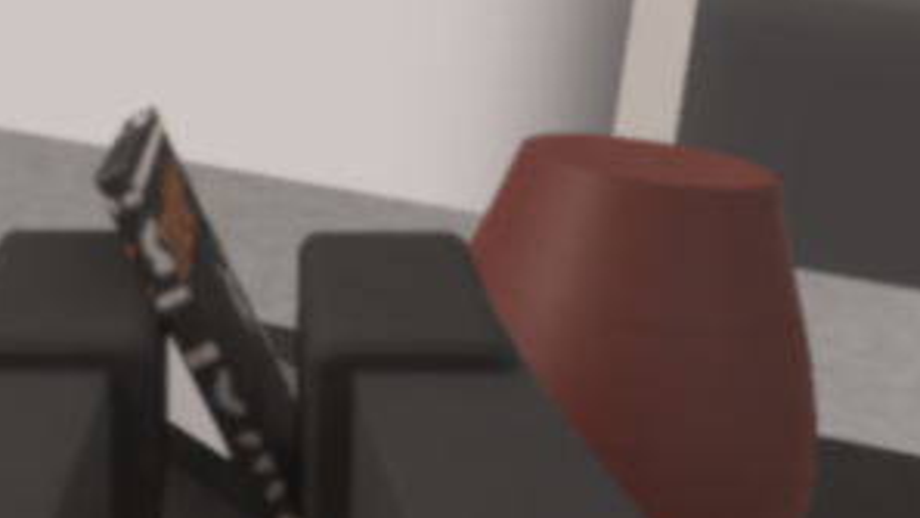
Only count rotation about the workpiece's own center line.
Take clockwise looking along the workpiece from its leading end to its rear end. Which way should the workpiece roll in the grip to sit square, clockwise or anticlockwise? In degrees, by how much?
anticlockwise, 26°

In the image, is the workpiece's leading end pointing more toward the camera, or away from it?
away

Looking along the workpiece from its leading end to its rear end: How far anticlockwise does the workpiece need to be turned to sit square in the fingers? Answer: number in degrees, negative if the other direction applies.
26

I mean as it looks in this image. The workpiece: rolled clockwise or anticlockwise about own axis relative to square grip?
anticlockwise
